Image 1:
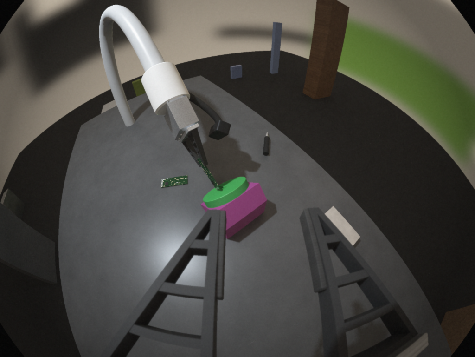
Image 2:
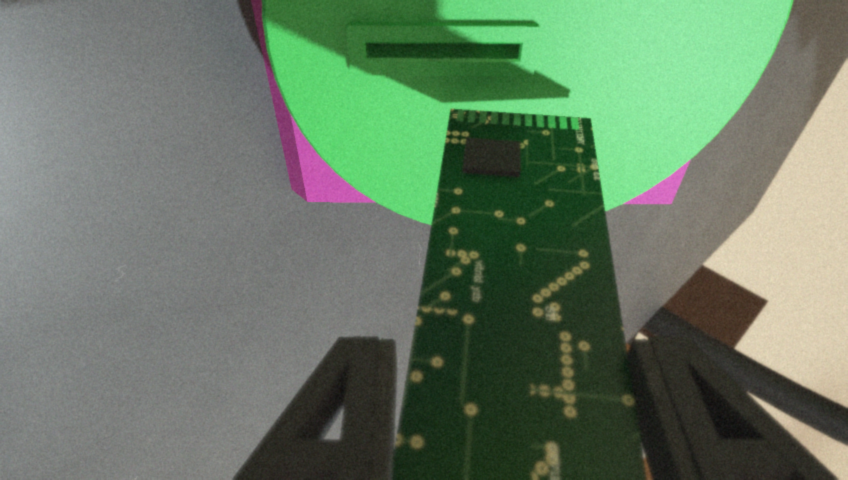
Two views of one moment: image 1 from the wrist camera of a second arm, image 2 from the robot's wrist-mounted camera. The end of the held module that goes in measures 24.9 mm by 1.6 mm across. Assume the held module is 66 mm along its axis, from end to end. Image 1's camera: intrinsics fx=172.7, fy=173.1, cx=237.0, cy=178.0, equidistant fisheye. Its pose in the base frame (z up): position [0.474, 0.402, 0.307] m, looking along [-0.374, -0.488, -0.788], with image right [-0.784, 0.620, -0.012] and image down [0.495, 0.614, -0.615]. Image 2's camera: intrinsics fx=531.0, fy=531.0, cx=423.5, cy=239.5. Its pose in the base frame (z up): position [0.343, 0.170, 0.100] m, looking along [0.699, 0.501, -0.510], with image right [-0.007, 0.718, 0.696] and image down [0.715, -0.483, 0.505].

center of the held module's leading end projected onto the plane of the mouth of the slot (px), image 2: [517, 108]
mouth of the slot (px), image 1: [221, 186]
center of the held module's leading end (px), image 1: [218, 189]
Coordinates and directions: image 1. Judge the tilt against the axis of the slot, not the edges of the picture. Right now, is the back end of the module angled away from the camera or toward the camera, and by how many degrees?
Away from the camera, 6 degrees
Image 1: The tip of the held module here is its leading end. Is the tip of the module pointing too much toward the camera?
Yes
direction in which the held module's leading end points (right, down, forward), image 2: [0.13, -0.72, 0.68]
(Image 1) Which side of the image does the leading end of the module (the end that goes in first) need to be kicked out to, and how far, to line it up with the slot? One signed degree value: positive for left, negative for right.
4°
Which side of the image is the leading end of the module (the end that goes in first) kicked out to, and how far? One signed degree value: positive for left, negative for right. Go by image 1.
-4°
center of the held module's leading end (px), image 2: [519, 116]
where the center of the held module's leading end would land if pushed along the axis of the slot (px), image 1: [219, 190]
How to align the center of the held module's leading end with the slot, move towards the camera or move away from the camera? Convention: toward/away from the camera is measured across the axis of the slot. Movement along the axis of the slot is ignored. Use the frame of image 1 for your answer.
away
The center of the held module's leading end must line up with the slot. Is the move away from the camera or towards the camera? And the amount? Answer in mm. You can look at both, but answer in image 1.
away, 16.4 mm
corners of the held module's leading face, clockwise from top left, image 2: [450, 107], [590, 117], [588, 124], [450, 115]
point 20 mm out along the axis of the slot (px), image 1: [216, 177]
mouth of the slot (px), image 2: [442, 51]
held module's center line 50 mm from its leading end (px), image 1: [203, 165]
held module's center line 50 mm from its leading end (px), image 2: [517, 360]
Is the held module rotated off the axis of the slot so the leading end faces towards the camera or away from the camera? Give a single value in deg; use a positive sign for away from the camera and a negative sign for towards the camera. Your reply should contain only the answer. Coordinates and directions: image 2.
-1
